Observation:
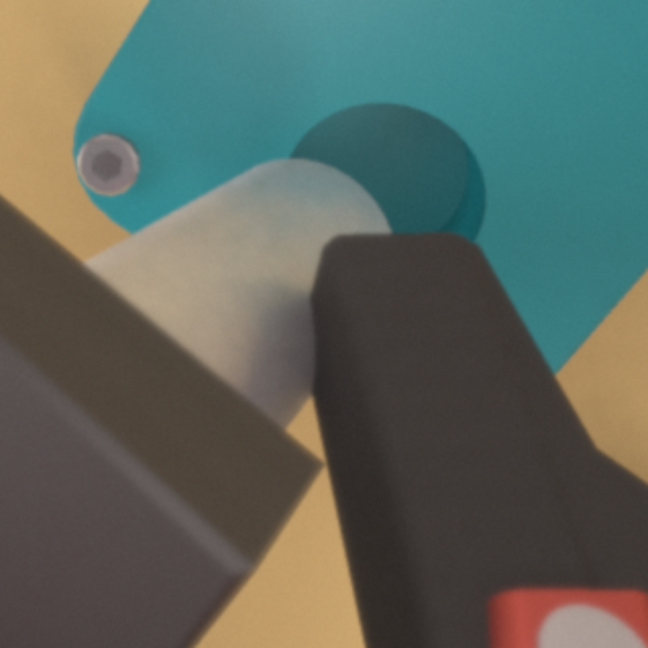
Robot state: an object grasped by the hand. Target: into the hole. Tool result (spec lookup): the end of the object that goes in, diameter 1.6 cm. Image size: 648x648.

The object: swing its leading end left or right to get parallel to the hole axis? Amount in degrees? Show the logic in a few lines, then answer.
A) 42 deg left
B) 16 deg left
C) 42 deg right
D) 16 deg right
Leading end at (305, 243)
30 mm back along its center line: (162, 364)
If it were straight, that would be at (302, 398)
The difference has a component of 138.7 px left
At about 16.39 px/mm, that's 138.7 / 16.39 = 8.5 mm
Its rear end leans asin(8.5 / 30) = 16° that way, so its leading end points right
=> B

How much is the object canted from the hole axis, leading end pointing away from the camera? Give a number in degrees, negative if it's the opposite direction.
+3

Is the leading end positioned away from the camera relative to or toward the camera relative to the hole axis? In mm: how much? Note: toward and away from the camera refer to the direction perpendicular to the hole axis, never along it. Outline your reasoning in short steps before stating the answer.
Leading end at (305, 243), hole at (380, 197)
Gap along the axis ≈ 8.5 mm
Pushed straight in, it lands at (306, 216)
Its miss has a component of 15.4 px away from the camera
Scale that way ≈ 10.15 px/mm
Offset = 15.4 / 10.15 = 1.5 mm
=> away, 1.5 mm

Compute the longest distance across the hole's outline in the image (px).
205 px

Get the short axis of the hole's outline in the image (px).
185 px

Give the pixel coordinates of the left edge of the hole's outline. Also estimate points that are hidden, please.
(282, 202)

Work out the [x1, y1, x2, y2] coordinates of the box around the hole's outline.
[281, 103, 486, 288]

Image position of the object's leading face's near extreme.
(299, 173)

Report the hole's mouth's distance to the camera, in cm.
10.0 cm
